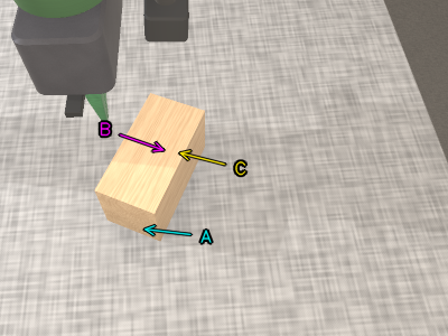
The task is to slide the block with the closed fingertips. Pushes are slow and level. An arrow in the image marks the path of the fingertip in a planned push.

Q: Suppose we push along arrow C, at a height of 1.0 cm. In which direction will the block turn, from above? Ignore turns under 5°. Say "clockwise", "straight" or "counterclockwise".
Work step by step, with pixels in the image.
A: The push goes from (224, 164) to (180, 153).
In the image, it goes mostly left.
The center of mass is at (155, 166). Projected to the push's height, it's at (157, 176).
The push's line passes above the center of mass.
Pushing left, above the center of mass, turns it counterclockwise.
Answer: counterclockwise
